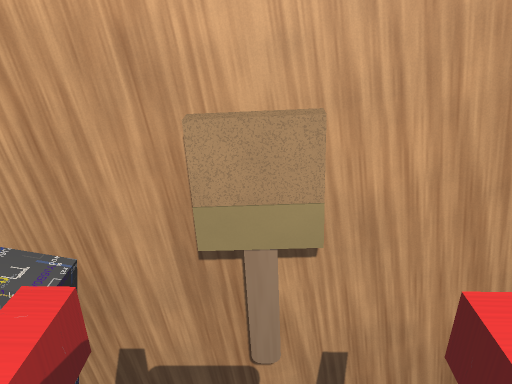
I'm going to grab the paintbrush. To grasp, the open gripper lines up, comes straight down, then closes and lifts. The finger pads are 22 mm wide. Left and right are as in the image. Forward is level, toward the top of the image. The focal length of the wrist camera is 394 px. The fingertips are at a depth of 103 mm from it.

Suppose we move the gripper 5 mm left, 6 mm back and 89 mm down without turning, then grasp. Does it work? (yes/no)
no
